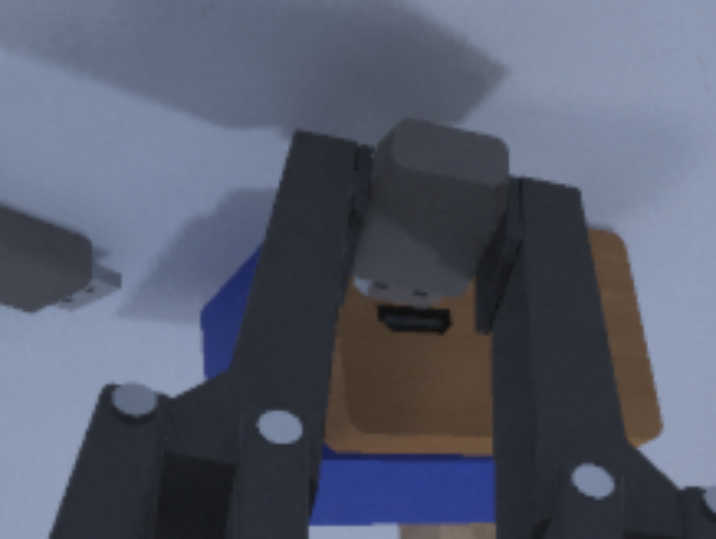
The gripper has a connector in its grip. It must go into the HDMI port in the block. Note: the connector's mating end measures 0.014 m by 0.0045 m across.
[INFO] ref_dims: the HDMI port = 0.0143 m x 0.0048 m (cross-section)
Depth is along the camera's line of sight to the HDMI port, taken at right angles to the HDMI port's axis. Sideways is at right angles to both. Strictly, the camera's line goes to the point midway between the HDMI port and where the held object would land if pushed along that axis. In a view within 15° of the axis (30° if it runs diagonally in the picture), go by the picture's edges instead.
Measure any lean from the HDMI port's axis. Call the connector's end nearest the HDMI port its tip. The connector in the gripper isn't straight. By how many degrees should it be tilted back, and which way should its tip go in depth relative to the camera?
10°, tip toward the camera
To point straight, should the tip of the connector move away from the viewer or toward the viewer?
toward
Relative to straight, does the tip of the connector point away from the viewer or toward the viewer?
away
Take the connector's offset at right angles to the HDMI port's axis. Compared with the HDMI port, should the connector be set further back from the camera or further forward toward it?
Further back
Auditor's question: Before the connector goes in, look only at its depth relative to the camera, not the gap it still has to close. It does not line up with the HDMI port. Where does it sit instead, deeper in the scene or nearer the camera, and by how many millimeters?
Nearer the camera, 7 mm
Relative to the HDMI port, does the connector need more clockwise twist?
No.
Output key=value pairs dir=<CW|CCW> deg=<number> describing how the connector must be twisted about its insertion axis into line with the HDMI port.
dir=CCW deg=16
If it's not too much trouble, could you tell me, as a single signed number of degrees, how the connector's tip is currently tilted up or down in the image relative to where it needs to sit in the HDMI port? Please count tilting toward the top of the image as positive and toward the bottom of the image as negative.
-14°
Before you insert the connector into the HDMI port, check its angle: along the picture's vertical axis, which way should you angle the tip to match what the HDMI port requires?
Up
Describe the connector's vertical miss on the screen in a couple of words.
Too far up
